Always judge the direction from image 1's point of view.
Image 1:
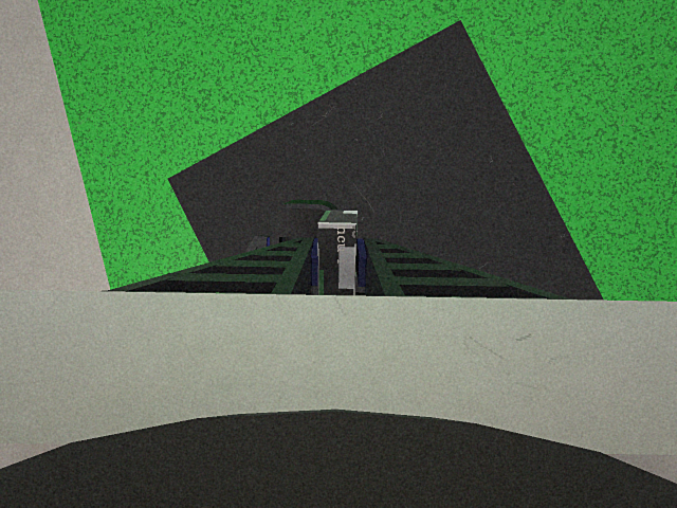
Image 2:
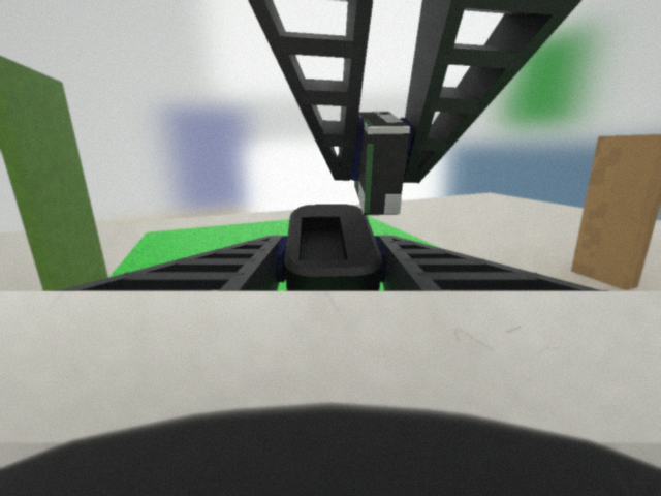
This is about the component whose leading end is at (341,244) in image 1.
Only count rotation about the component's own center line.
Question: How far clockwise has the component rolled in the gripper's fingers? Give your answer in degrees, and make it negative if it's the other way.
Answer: 0
